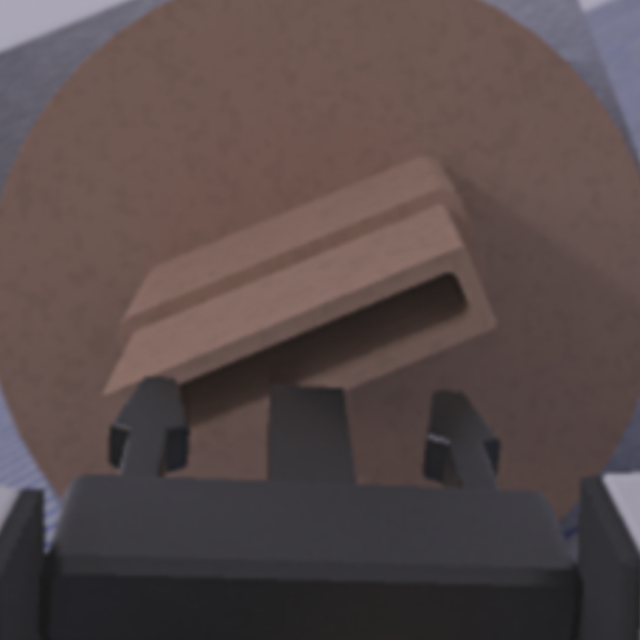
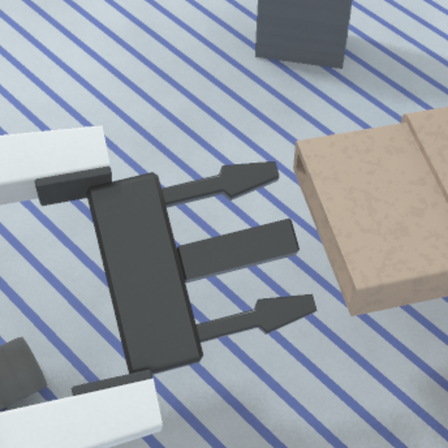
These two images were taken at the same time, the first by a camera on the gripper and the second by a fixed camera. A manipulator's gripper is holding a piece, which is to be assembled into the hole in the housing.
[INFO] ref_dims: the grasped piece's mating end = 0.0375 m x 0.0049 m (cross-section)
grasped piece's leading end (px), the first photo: (305, 406)
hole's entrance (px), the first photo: (299, 361)
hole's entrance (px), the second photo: (322, 224)

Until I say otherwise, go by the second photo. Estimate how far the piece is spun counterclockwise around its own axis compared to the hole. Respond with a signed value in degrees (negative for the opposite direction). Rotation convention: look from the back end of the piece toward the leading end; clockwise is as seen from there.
-27.7
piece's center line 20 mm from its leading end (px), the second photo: (205, 258)

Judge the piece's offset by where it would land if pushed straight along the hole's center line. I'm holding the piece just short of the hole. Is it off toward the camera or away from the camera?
It's off away from the camera.

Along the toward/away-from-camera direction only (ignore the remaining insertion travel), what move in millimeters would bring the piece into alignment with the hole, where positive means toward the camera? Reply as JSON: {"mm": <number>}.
{"mm": 3}

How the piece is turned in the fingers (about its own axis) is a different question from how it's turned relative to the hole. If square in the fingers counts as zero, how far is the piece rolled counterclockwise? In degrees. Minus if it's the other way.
-4.7
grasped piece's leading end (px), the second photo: (294, 236)

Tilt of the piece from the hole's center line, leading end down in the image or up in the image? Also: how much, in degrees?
3.4° up

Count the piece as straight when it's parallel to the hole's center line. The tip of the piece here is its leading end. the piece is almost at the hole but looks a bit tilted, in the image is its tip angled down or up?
its tip is angled up.
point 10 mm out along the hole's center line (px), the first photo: (297, 389)
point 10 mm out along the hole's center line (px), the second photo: (277, 233)
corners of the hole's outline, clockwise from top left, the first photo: (122, 407), (454, 268), (474, 316), (144, 455)

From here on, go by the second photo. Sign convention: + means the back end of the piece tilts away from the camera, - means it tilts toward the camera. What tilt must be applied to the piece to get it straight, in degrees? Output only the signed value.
-3.7

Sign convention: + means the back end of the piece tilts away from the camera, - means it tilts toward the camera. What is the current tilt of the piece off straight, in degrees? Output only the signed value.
+3.7
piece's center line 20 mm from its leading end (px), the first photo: (310, 491)
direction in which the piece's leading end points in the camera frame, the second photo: [0.96, -0.23, 0.15]
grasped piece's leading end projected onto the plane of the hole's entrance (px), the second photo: (320, 231)
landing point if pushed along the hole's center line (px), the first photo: (305, 388)

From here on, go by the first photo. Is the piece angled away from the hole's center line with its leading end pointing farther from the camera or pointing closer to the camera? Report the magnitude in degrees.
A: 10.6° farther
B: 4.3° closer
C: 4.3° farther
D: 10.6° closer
B
